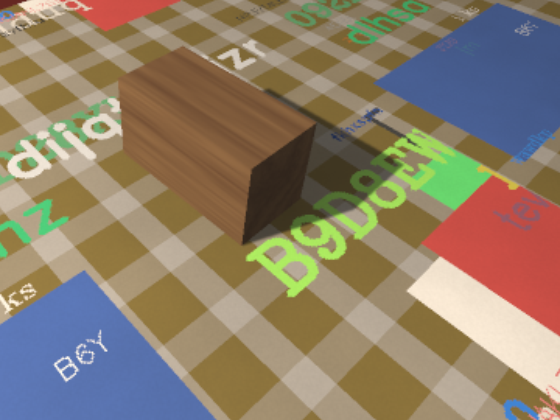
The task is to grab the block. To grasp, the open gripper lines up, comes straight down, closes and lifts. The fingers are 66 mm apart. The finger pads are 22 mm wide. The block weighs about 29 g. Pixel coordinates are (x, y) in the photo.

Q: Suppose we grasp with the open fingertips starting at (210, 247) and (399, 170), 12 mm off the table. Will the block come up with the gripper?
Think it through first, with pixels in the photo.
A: Way in: clear.
The fingers overlap it by 19 mm from their tips.
They only catch its edge, so the first finger pushes it aside.
Answer: No
